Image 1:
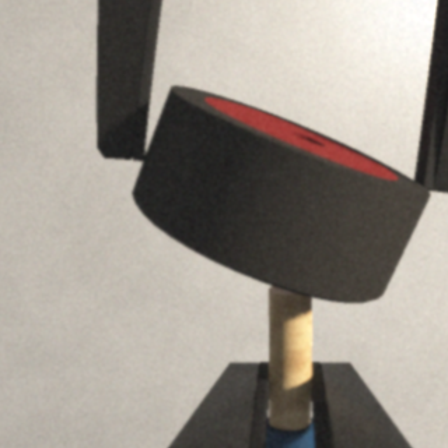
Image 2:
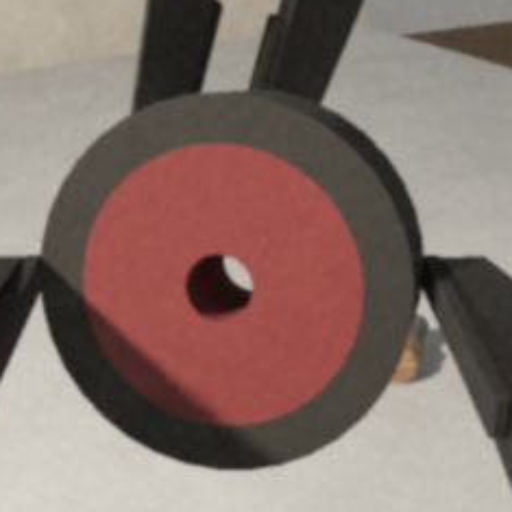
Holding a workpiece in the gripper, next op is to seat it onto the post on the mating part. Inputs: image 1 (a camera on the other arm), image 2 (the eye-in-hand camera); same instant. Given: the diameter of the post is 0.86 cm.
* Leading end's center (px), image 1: (259,238)
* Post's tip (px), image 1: (290,289)
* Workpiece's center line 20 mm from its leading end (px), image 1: (300,141)
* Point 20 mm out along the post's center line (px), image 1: (290,186)
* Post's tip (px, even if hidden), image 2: (207,236)
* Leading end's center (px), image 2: (253,260)
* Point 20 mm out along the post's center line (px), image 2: (221,281)
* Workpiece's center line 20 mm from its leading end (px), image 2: (220,286)
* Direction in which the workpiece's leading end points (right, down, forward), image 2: [0.23, -0.07, 0.97]
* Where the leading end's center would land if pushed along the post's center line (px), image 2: (244,239)
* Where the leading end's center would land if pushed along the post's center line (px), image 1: (259,290)

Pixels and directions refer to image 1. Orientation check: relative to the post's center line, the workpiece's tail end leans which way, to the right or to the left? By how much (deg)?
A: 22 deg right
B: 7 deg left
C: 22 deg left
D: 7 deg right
A

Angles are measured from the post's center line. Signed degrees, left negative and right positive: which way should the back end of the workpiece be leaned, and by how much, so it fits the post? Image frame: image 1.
-22°

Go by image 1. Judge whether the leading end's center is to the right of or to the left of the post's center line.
Left

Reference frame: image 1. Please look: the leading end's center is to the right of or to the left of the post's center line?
Left

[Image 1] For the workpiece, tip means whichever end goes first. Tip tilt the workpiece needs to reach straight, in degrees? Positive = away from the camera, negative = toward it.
-5°

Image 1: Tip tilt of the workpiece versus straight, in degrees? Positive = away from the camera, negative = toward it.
+5°

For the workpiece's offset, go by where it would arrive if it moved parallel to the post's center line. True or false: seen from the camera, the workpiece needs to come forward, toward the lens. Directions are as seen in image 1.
False

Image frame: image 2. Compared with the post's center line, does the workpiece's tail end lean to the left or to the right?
Left

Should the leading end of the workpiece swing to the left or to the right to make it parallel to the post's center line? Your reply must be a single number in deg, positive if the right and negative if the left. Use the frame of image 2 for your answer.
-16
